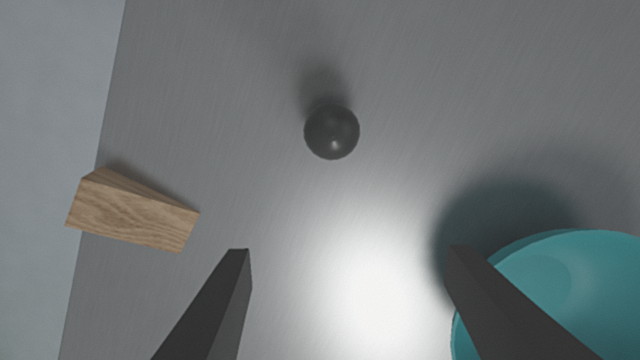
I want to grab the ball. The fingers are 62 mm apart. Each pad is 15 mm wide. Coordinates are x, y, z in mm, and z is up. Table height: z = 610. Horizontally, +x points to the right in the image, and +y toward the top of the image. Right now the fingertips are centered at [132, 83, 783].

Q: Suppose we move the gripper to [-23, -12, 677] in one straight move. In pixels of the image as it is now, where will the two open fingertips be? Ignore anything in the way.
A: [55, 299] and [147, 297]

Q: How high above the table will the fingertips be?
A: 67 mm

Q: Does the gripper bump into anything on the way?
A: No
